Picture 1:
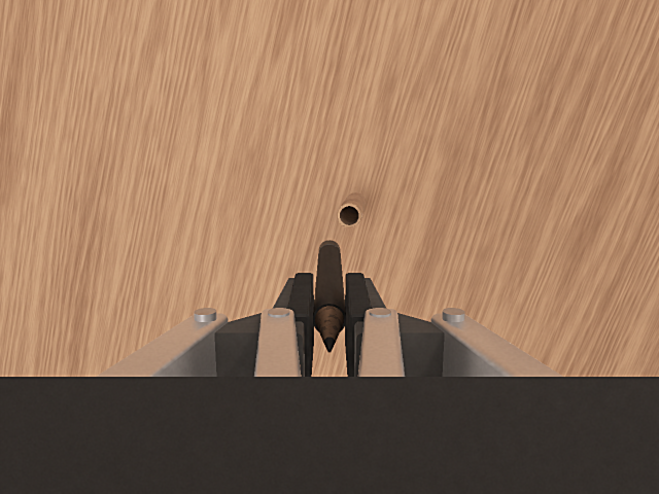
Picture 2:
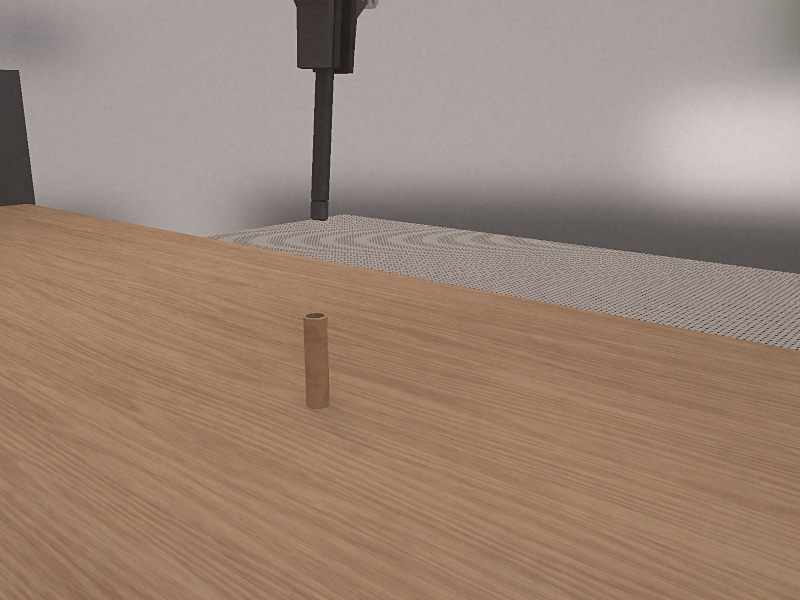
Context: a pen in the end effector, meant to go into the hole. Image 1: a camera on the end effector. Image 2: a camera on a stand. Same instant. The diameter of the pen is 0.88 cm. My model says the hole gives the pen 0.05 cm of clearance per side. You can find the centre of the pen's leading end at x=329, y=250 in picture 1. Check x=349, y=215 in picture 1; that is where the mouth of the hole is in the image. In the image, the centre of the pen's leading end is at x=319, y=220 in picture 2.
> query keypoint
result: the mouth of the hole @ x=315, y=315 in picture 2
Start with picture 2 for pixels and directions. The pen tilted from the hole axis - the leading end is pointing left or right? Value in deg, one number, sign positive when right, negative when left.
-3.9
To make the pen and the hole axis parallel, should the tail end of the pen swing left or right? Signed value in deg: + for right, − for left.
-3.9
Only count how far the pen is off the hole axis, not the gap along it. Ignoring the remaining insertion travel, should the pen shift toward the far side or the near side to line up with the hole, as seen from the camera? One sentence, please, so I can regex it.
It should shift toward the far side.
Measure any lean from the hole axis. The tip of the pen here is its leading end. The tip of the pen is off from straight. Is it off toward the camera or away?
toward
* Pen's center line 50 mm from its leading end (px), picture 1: x=329, y=285
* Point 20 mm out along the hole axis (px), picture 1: x=346, y=222
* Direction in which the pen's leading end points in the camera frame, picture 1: [0.00, -0.22, 0.98]
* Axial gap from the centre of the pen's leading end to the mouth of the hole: 50.8 mm
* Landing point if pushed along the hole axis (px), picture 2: x=322, y=319
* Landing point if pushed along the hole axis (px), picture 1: x=340, y=228
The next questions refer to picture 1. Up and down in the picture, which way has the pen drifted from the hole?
Down
